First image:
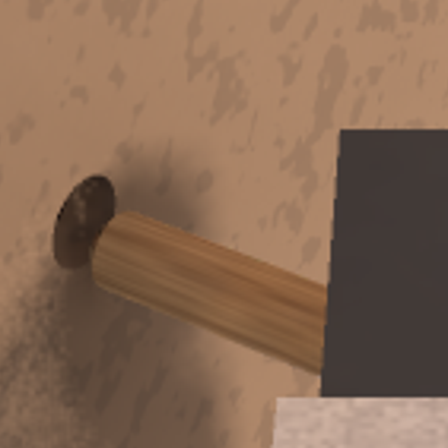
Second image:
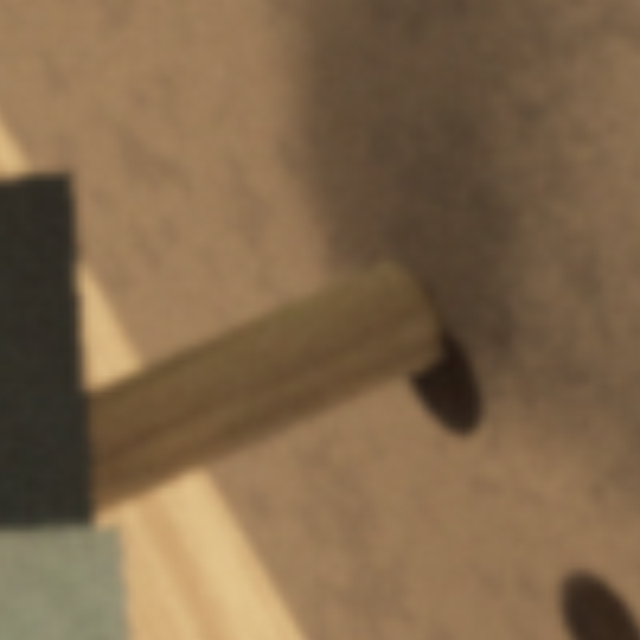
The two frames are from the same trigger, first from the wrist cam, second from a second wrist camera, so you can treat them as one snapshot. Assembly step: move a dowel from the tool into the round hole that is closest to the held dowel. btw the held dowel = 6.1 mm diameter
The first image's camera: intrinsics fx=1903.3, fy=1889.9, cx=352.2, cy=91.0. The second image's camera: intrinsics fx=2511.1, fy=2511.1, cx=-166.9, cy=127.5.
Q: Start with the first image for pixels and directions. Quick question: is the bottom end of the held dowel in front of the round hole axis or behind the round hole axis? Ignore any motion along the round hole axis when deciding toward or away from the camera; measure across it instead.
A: behind
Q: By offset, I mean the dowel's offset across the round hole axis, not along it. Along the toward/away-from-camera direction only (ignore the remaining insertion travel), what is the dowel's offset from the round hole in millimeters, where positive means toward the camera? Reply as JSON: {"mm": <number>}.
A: {"mm": -3.9}
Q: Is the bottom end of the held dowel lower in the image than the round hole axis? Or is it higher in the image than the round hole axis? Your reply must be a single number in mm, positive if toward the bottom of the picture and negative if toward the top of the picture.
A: 1.0
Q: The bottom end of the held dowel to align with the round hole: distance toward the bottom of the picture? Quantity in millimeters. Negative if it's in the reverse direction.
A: -1.0
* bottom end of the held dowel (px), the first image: (107, 245)
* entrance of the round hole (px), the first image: (84, 222)
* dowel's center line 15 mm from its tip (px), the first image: (277, 313)
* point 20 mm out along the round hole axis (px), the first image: (318, 314)
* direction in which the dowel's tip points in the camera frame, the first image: [-0.85, -0.28, 0.44]
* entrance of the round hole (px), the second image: (440, 375)
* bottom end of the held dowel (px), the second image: (418, 308)
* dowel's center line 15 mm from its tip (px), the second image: (186, 411)
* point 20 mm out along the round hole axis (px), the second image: (130, 517)
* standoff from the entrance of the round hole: 0.2 mm
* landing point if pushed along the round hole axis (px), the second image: (420, 307)
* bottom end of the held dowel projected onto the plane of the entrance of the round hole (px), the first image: (105, 245)
